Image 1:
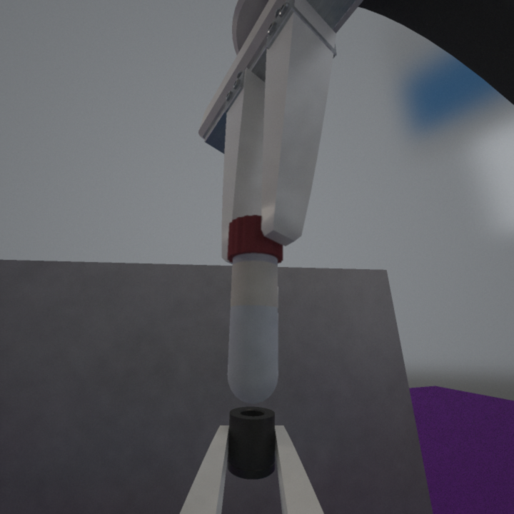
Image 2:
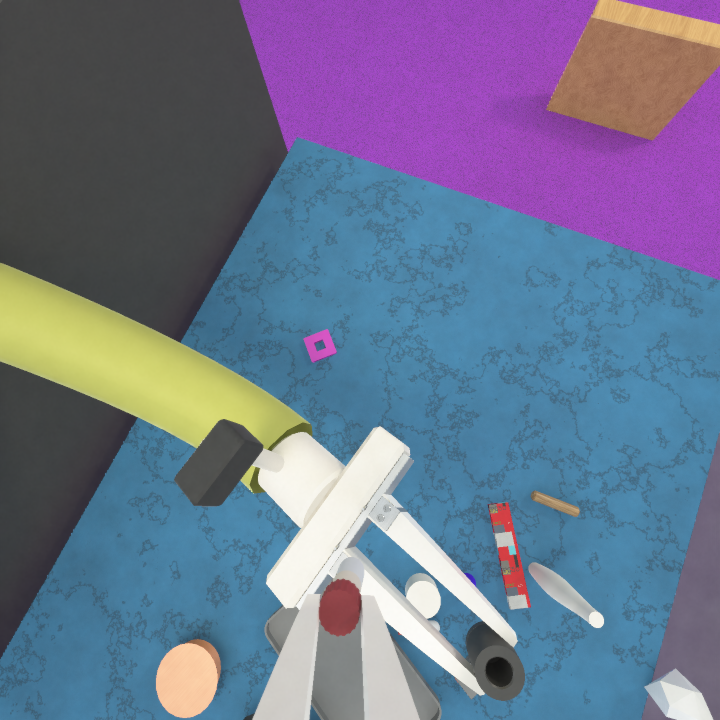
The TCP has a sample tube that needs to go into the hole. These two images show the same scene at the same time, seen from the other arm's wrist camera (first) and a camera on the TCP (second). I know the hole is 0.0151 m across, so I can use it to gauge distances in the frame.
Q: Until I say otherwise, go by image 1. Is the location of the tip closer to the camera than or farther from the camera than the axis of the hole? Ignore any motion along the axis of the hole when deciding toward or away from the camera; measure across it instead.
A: closer
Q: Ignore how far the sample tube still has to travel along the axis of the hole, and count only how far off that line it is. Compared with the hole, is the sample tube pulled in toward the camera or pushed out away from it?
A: Pulled in
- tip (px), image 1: (252, 402)
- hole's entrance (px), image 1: (252, 412)
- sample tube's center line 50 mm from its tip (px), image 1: (255, 232)
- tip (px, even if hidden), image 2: (352, 567)
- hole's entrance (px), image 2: (499, 672)
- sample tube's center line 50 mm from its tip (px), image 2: (339, 610)
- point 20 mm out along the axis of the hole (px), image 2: (510, 697)
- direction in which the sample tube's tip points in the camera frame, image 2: [0.12, 0.19, 0.98]
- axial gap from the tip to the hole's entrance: 28 mm
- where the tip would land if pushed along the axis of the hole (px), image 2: (357, 551)
